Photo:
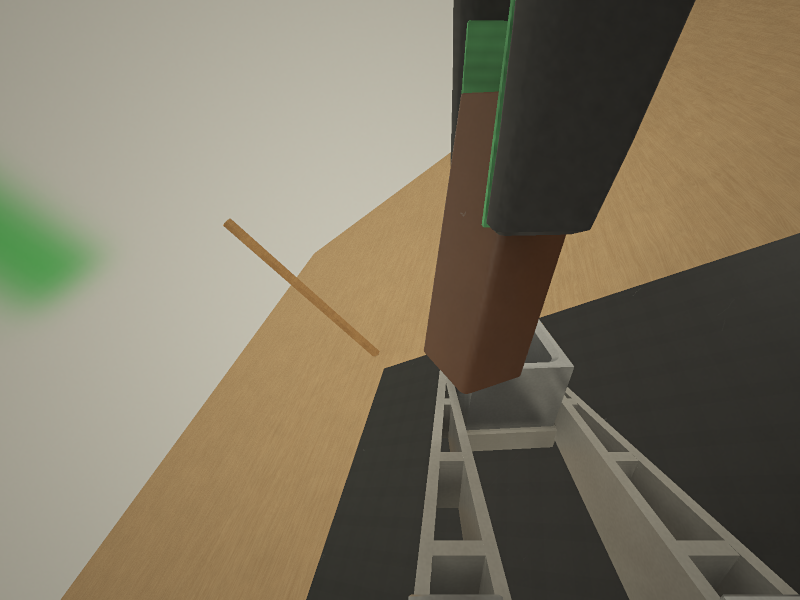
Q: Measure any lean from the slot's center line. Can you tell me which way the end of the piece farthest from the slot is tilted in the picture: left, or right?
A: Right
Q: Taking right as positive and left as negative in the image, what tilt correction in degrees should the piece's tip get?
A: 3.3°
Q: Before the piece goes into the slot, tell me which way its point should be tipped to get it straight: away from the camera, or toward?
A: Away
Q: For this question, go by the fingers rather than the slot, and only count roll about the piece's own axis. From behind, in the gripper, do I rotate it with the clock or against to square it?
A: with
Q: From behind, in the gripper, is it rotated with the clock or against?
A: against
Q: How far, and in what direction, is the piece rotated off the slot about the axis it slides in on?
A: 23.5 degrees counterclockwise
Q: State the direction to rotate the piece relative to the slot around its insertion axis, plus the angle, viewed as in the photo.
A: clockwise, 23.5°
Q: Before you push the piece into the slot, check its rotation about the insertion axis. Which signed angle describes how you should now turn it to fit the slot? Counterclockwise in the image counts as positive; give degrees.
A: -23.5°
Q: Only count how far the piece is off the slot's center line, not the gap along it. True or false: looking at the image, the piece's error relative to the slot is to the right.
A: False
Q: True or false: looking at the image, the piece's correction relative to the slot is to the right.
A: True
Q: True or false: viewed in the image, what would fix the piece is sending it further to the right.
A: True
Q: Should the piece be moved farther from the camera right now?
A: Yes
